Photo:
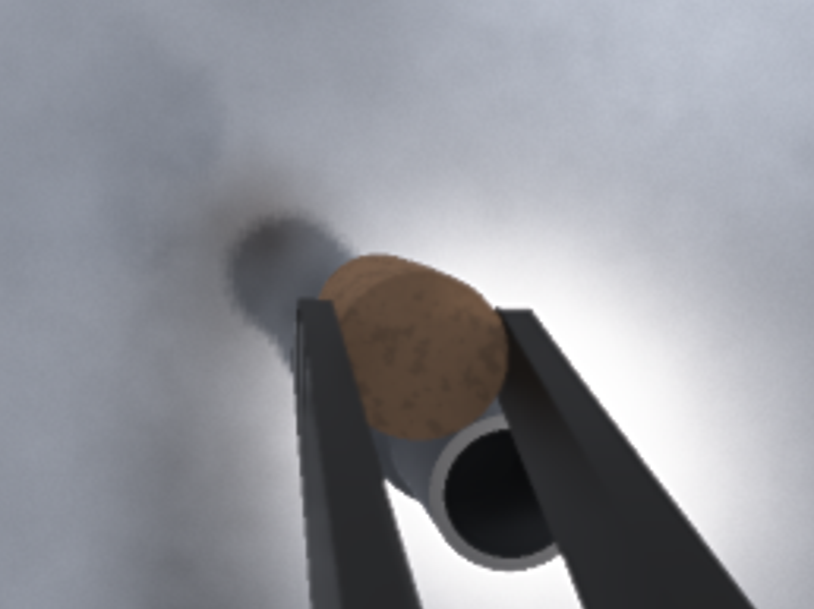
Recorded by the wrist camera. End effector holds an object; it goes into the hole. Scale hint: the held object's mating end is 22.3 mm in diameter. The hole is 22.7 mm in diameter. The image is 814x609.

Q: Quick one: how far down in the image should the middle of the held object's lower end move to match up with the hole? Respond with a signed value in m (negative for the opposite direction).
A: +0.031
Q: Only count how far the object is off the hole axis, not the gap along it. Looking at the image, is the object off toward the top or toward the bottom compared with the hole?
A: It's off toward the top of the image.
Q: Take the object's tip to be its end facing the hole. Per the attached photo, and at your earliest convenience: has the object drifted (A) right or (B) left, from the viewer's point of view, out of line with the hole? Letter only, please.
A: B
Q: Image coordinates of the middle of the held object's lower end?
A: (377, 313)
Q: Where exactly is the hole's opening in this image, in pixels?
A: (511, 493)
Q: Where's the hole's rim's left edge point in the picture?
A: (443, 493)
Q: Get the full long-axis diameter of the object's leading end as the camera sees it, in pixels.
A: 123 px
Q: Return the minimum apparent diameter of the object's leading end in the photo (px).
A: 118 px
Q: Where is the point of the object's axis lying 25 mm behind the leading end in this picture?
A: (413, 349)
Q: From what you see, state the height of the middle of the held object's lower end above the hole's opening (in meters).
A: 0.002 m
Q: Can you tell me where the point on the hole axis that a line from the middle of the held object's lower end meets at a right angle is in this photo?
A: (515, 498)
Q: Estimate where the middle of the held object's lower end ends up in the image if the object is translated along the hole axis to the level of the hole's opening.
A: (375, 311)
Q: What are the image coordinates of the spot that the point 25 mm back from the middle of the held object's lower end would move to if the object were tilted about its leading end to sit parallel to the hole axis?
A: (414, 347)
